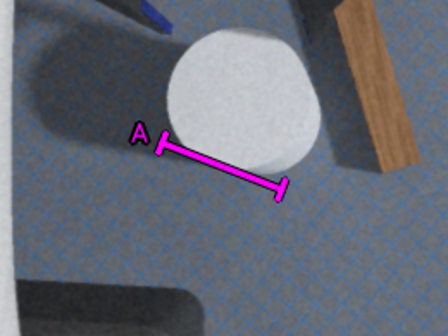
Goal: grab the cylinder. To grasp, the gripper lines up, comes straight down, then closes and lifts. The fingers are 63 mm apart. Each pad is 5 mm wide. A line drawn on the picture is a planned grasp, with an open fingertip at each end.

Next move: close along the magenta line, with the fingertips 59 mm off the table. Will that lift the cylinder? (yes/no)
no
